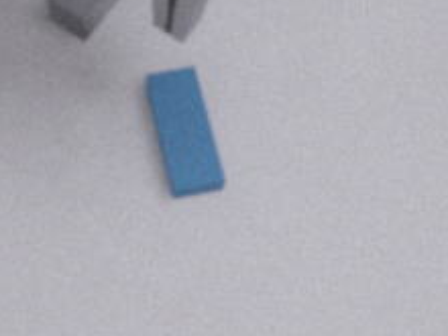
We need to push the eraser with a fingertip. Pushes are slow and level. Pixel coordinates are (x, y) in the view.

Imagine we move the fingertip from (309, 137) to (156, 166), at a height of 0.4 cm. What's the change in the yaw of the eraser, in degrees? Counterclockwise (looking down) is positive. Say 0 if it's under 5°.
-56
